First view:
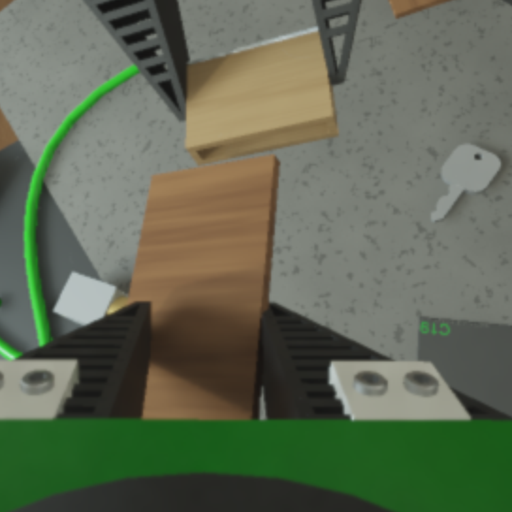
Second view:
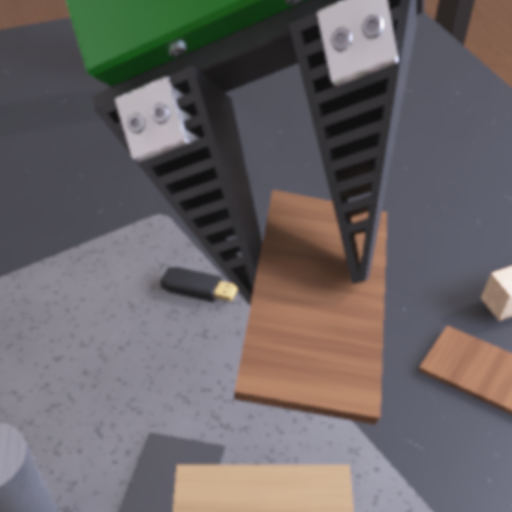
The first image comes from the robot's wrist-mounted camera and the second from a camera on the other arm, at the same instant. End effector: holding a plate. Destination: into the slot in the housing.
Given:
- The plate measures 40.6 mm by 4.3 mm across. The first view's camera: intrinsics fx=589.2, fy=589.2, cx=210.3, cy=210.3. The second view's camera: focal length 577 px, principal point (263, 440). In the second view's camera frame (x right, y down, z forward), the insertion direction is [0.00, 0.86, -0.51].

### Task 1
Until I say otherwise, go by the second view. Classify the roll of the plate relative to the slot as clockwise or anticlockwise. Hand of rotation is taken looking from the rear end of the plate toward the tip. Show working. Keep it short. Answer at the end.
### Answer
Across its tip, its midline runs from (233, 395) to (377, 421)
Matched to the slot, that would run from (233, 401) to (380, 416)
So it's rolled about 7° anticlockwise
So: Anticlockwise
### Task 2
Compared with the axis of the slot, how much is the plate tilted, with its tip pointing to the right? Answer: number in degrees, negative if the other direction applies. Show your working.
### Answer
Tip at (306, 408)
50 mm back along its center line: (320, 278)
If it were straight, that would be at (300, 278)
The difference has a component of 20.2 px to the right
At about 3.13 px/mm, that's 20.2 / 3.13 = 6.5 mm
Its rear end leans asin(6.5 / 50) = 7° that way, so its tip points to the left
So: -7
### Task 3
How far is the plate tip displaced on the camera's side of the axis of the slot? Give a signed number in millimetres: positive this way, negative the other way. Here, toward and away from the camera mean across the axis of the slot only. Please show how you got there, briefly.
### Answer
The second view: tip at (306, 408), slot at (263, 474)
The first view: tip at (213, 168), slot at (261, 142)
Let g be the gap along the axis, d the offset away from the second view's camera, and s the offset to the right in the second view
s ≈ 12.4 mm
In the second view it looks 18.0 mm out along the axis: 0.89 g - 0.45 d + 0.02 s = 18.0
In the first view it looks 6.8 mm out along the axis: 0.81 g + 0.57 d + 0.12 s = 6.8
Solving: g = 14.3 mm, d = -11.1 mm
So: 11.1
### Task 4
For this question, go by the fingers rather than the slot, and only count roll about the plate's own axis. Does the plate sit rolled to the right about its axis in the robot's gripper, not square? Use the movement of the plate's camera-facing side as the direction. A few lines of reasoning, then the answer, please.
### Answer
Across its tip, its midline runs from (233, 395) to (377, 421)
Square in the fingers, that would run from (239, 415) to (379, 401)
So it's rolled about 29° to the right
So: Yes
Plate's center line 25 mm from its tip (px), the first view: (202, 246)
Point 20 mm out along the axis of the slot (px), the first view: (264, 196)
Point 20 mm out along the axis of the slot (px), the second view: (263, 414)
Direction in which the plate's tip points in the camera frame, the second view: [-0.13, 0.86, -0.50]
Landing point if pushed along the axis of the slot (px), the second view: (308, 454)
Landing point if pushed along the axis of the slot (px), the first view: (213, 129)
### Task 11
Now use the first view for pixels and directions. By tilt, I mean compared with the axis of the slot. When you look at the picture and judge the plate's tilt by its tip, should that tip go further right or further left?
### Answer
The tip should go further left.
